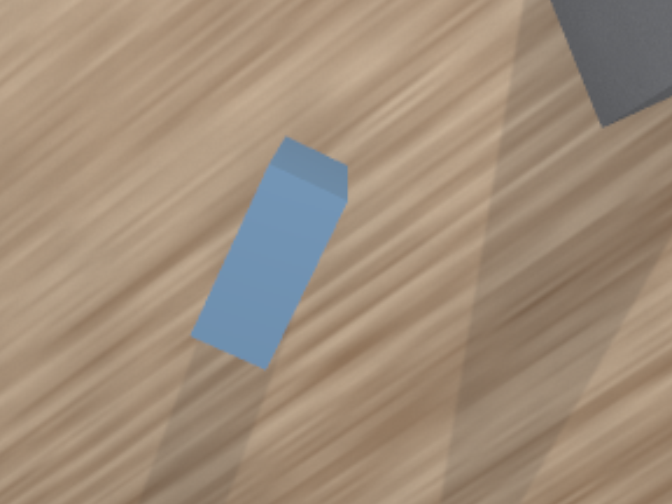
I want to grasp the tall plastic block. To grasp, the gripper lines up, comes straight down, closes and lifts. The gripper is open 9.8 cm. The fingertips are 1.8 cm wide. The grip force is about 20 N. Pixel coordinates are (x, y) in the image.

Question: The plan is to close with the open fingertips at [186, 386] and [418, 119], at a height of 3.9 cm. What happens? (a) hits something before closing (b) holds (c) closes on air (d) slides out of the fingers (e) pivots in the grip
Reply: b
